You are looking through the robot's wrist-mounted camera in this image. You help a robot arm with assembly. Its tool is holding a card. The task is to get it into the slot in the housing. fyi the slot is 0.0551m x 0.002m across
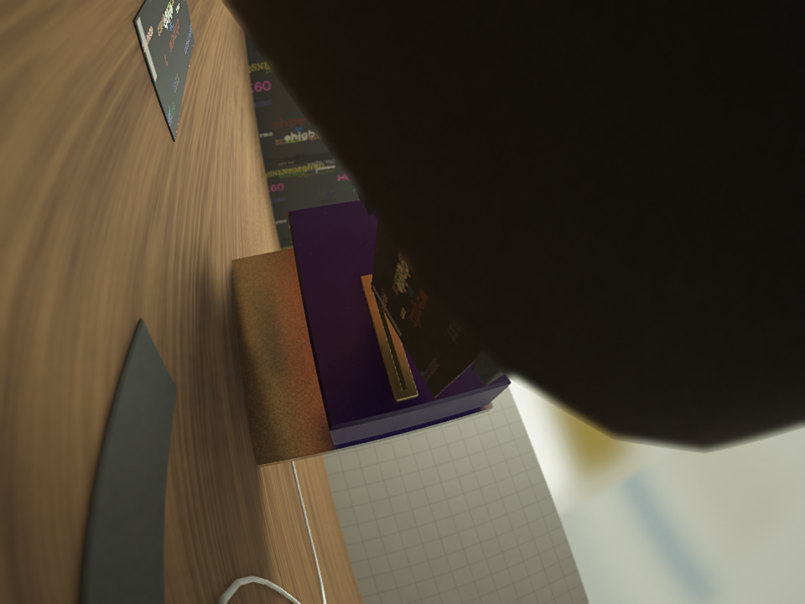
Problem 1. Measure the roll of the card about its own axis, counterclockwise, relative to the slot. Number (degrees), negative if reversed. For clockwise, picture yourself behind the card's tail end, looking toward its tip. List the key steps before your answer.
Across its tip, its midline runs from [373, 291] to [433, 394]
Matched to the slot, that would run from [386, 287] to [419, 400]
So it's rolled about 14° counterclockwise
=> 14

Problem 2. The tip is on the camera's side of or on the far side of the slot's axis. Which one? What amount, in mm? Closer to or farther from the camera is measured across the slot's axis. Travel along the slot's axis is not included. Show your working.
Tip at [402, 341], slot at [387, 331]
Gap along the axis ≈ 8.5 mm
Pushed straight in, it lands at [400, 349]
Its miss has a component of 14.5 px towards the camera
Scale that way ≈ 2.06 px/mm
Offset = 14.5 / 2.06 = 7.0 mm
=> camera's side, 7.0 mm

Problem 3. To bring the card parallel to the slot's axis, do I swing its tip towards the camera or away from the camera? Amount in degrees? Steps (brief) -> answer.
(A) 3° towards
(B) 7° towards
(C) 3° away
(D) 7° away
Tip at [402, 341]
50 mm back along its center line: [420, 290]
If it were straight, that would be at [420, 274]
The difference has a component of 15.6 px towards the camera
At about 2.72 px/mm, that's 15.6 / 2.72 = 5.7 mm
Its tail end leans asin(5.7 / 50) = 7° that way, so its tip points away from the camera
=> B
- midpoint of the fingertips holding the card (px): [426, 278]
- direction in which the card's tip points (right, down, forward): [-0.11, 0.40, 0.91]
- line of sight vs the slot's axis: 26°
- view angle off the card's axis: 19°
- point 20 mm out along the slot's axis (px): [391, 310]
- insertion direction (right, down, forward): [-0.11, 0.50, 0.86]
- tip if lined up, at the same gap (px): [389, 323]
